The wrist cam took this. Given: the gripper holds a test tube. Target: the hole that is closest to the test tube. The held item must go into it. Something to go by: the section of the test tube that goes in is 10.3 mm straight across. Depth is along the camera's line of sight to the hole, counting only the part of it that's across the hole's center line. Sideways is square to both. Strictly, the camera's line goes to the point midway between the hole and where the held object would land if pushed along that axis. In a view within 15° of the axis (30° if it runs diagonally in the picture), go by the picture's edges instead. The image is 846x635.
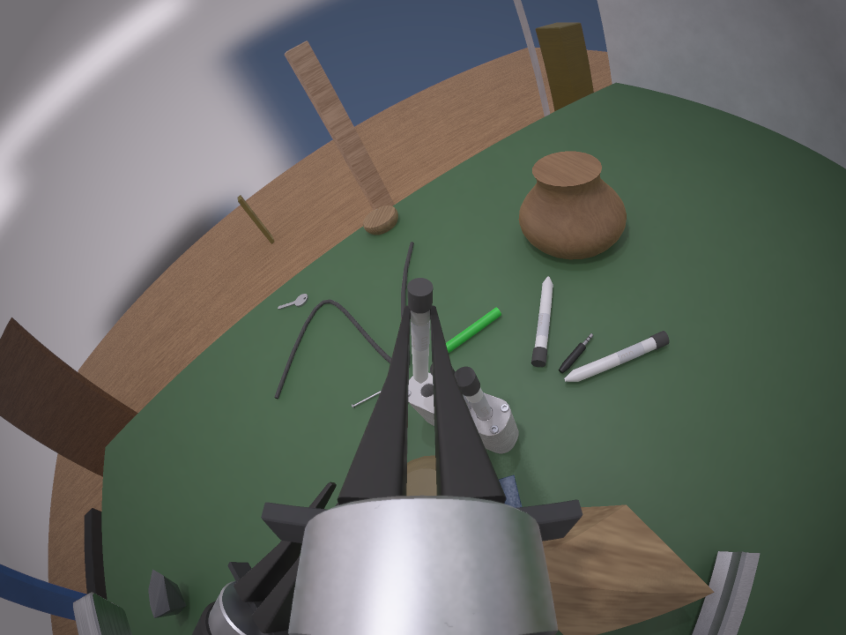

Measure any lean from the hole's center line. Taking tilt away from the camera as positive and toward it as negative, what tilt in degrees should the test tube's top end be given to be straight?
+12°
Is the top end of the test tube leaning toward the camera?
Yes
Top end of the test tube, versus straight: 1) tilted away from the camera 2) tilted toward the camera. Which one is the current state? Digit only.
2
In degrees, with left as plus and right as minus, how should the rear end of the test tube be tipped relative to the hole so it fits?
+17°
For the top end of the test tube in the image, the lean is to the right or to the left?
right
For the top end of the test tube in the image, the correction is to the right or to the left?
left
